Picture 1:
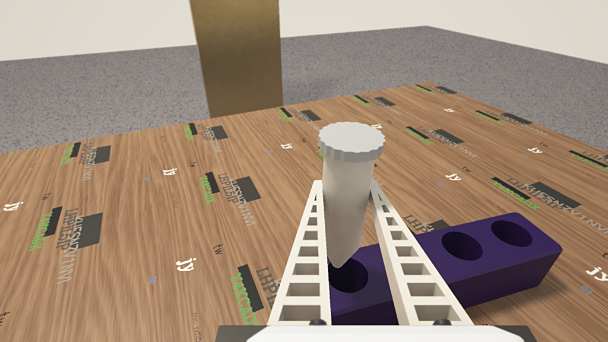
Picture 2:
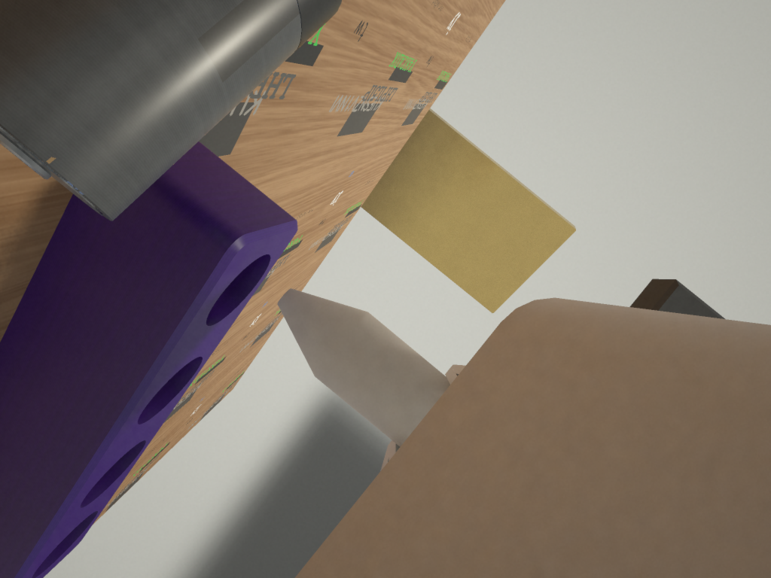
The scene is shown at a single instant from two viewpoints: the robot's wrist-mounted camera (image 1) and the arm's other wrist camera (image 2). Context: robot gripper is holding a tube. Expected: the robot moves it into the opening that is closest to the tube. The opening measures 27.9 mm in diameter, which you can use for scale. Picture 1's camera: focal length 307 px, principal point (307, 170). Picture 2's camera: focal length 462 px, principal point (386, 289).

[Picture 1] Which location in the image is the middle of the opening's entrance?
(347, 274)
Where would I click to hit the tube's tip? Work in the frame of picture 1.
(337, 263)
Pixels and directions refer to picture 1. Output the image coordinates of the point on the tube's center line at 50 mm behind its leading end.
(344, 202)
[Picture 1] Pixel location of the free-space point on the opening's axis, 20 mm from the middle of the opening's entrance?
(349, 253)
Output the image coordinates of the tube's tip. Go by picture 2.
(284, 296)
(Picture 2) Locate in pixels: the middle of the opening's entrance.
(239, 290)
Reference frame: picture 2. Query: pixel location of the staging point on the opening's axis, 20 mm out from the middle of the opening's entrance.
(291, 331)
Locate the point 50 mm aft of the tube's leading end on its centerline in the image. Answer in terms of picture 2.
(412, 402)
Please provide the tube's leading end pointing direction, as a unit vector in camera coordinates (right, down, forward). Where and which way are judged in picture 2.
[-0.77, -0.64, -0.01]
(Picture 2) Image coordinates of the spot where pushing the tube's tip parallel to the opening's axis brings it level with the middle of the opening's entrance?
(253, 271)
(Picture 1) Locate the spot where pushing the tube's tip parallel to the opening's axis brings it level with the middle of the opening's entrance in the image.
(336, 275)
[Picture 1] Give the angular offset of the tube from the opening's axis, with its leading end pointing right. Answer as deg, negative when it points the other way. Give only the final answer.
-1
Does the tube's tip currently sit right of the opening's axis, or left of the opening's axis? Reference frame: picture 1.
Left
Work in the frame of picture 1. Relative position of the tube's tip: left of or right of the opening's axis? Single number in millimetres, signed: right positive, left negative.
-7
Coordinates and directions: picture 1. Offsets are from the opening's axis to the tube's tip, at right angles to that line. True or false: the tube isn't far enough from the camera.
True
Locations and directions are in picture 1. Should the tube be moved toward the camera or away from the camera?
away from the camera
